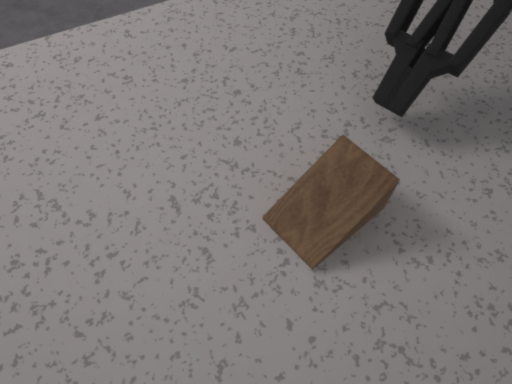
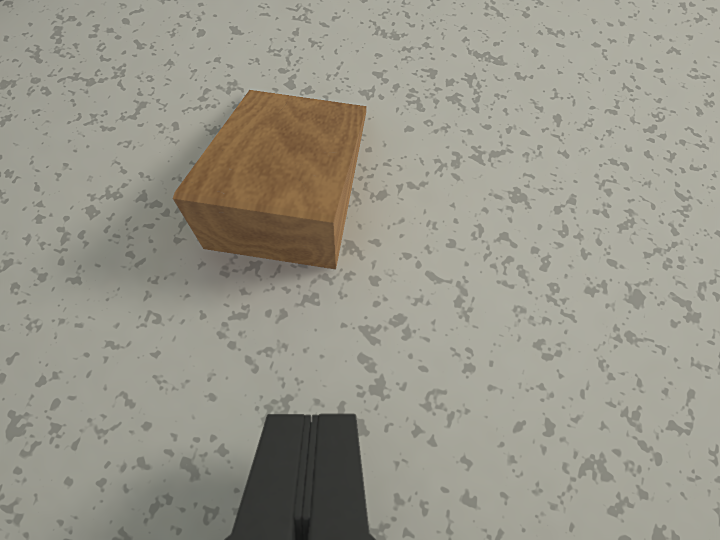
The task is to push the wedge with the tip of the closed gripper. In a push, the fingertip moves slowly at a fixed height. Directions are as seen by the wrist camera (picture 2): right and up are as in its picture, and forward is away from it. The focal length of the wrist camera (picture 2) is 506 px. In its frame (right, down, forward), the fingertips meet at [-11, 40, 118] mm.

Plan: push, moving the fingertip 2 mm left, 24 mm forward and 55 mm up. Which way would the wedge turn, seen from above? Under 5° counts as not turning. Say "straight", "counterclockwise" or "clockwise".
counterclockwise

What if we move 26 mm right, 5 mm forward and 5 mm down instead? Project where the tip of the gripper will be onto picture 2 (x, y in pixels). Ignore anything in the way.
[422, 455]

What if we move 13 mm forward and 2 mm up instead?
[317, 416]
